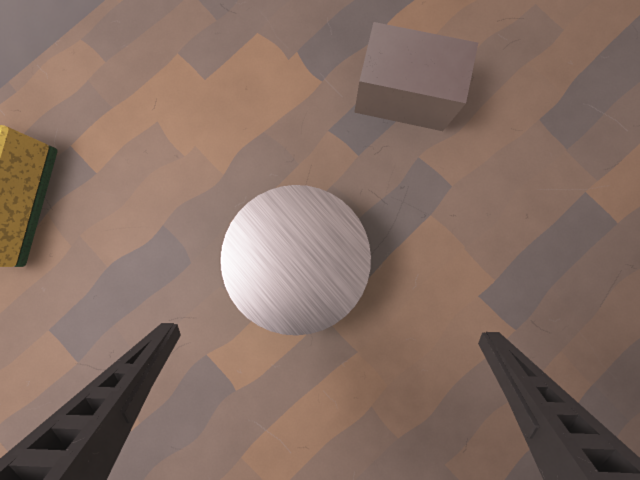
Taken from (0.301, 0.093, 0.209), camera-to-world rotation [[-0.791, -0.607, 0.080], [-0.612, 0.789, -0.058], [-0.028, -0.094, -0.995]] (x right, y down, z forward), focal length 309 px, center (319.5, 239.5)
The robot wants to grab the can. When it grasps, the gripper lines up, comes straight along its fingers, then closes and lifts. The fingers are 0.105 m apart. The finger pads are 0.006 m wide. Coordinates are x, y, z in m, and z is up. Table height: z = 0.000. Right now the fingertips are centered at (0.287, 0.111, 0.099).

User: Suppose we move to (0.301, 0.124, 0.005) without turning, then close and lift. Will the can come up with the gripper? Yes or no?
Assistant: No

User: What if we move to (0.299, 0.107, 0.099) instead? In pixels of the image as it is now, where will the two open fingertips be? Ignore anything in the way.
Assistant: (160, 301) and (456, 308)

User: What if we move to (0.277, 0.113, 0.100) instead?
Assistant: (196, 355) and (503, 365)

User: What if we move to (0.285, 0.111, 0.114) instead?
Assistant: (161, 343) and (511, 354)
